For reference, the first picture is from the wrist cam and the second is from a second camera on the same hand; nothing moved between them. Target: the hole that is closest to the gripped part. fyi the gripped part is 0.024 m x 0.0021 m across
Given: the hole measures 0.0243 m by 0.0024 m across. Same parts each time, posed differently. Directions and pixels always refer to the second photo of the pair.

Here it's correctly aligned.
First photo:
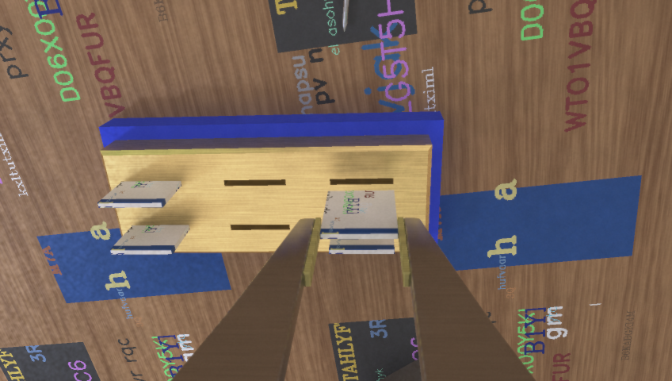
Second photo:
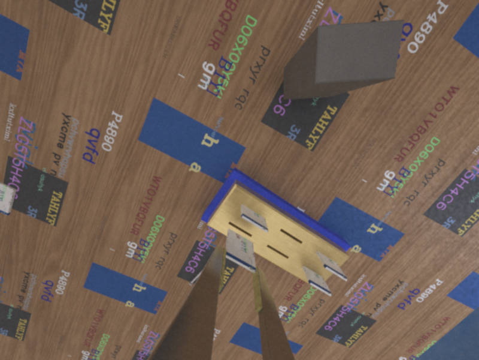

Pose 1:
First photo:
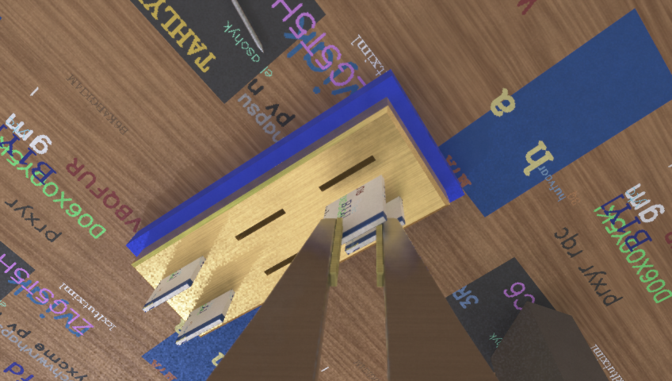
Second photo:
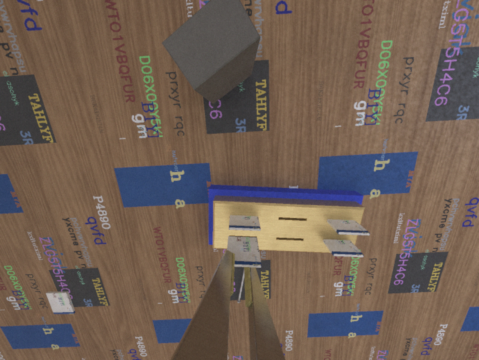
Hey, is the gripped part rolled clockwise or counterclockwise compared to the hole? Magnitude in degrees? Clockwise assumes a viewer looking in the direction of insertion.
0 deg
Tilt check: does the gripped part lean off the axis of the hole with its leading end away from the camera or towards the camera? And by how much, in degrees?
0 deg
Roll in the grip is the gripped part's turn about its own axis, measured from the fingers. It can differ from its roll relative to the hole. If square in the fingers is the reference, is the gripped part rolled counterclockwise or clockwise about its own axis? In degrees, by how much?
Counterclockwise, 31 deg
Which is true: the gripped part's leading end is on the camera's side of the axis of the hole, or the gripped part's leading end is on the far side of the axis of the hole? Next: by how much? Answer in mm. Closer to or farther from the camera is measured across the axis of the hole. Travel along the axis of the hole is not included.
Camera's side, 5.0 mm

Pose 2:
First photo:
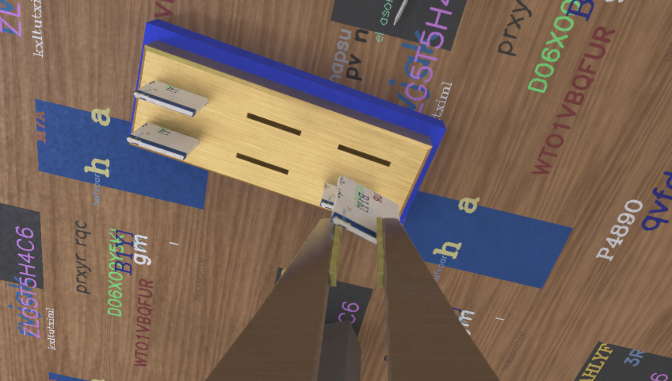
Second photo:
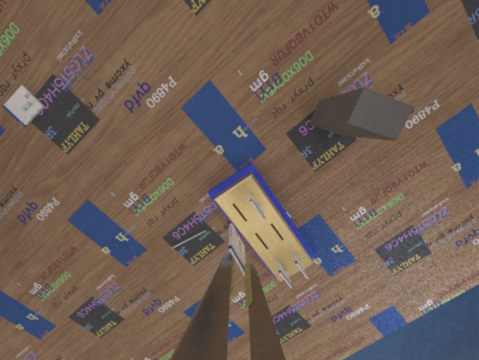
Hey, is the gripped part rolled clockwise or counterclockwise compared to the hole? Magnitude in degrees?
Clockwise, 9 deg
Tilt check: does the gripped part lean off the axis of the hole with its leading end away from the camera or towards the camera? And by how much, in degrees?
0 deg
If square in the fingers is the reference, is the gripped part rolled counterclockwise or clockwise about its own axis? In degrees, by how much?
Clockwise, 30 deg
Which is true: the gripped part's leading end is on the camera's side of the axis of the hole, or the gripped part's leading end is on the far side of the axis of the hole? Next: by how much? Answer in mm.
Far side, 0.2 mm

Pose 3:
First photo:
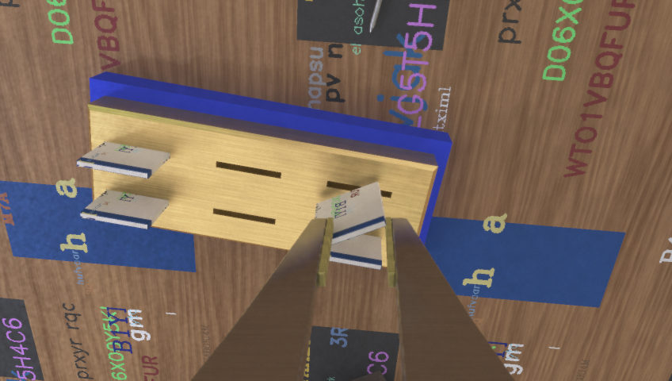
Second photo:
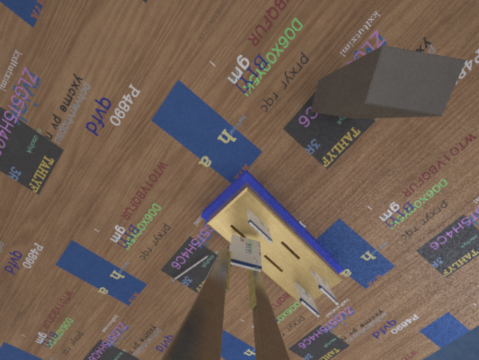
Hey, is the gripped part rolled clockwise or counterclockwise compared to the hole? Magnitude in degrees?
Counterclockwise, 31 deg
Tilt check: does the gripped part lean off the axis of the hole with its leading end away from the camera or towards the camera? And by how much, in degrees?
Away, 1 deg
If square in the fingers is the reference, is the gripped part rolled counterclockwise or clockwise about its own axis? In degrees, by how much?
Counterclockwise, 20 deg
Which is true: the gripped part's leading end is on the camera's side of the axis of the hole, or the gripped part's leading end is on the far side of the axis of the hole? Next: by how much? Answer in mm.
Far side, 2.0 mm

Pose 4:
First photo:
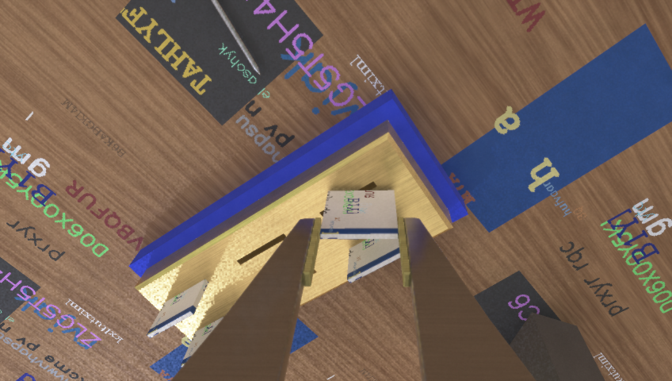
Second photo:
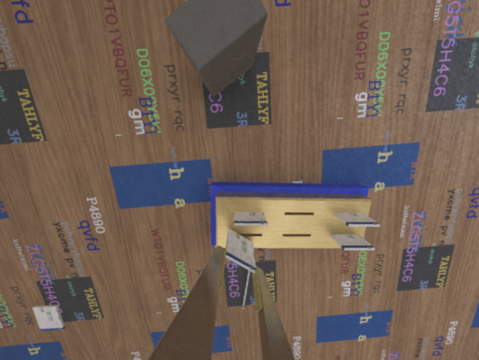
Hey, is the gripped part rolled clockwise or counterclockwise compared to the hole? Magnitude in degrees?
Clockwise, 32 deg
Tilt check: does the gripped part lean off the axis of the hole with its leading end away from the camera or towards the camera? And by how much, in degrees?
Towards, 3 deg
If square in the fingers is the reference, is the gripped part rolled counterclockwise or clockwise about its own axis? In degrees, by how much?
0 deg
